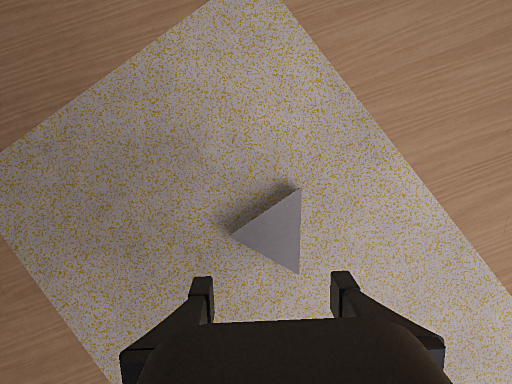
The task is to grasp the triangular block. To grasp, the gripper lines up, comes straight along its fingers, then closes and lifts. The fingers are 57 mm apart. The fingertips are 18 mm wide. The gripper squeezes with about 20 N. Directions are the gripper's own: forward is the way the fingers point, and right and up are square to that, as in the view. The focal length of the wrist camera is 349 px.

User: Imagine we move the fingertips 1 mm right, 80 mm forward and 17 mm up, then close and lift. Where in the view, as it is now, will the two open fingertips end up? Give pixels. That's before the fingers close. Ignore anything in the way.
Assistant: (223, 216) and (304, 213)

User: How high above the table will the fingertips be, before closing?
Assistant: 15 mm

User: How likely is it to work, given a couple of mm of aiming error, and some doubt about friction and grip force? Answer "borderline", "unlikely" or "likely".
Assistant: borderline

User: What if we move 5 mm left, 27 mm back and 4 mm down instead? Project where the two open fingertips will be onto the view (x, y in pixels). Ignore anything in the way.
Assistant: (197, 336) and (333, 330)

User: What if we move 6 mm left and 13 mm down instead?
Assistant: (203, 319) and (317, 314)
